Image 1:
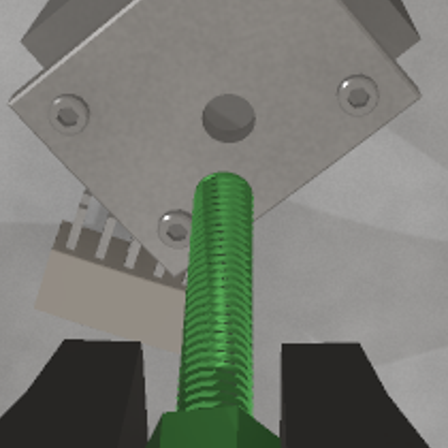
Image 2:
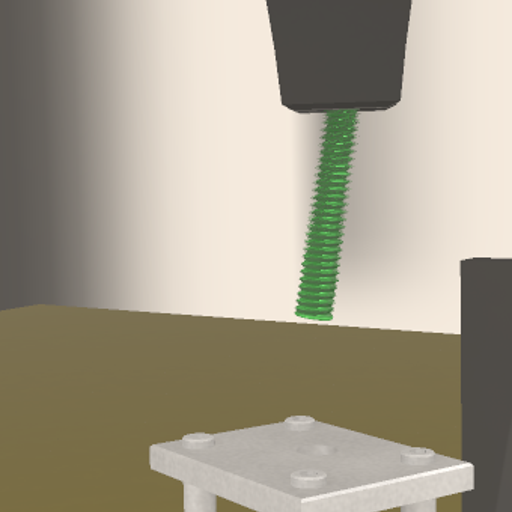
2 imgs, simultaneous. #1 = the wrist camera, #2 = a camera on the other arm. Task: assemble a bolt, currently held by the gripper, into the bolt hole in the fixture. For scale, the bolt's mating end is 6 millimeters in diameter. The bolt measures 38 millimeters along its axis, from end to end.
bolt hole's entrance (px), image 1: (228, 118)
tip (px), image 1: (223, 194)
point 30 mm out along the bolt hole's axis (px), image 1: (220, 243)
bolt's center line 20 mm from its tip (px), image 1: (217, 331)
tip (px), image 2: (313, 317)
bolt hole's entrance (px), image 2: (316, 450)
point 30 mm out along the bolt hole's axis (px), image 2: (313, 250)
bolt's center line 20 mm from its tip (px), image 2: (332, 182)
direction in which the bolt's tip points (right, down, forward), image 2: [-0.12, 0.98, 0.13]
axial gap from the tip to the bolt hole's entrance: 20.1 mm
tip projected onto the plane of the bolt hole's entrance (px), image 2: (316, 450)
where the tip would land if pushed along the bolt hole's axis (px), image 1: (228, 117)
